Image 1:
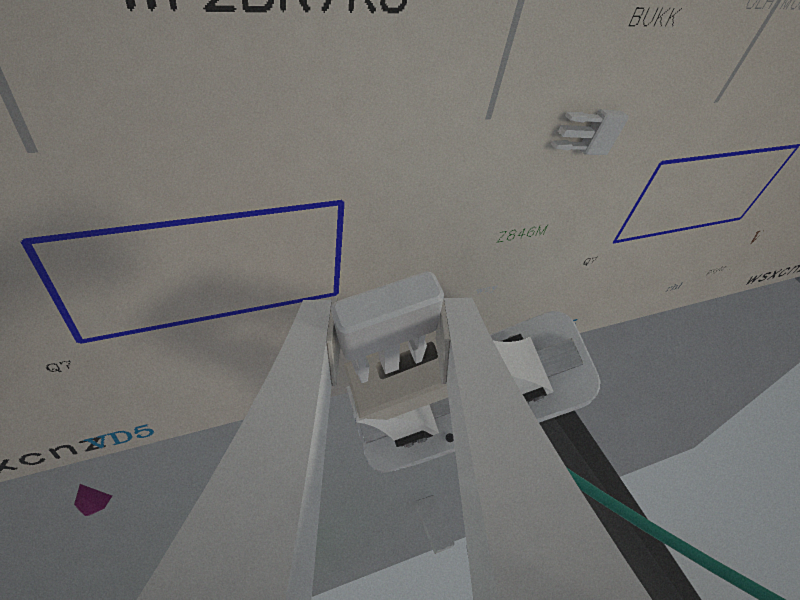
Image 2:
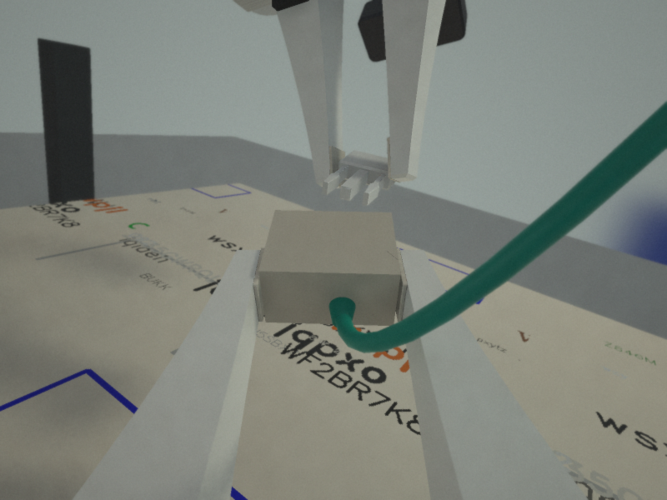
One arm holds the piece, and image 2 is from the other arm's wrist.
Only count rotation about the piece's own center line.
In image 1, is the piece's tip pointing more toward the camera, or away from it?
away
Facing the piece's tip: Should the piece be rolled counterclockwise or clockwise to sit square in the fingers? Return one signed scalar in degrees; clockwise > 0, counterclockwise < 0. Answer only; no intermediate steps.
-20
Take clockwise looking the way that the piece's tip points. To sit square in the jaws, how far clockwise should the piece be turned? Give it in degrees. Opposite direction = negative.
20
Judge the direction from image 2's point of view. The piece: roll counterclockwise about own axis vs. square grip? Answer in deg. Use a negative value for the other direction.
-20
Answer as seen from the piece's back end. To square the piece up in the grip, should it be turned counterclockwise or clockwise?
clockwise
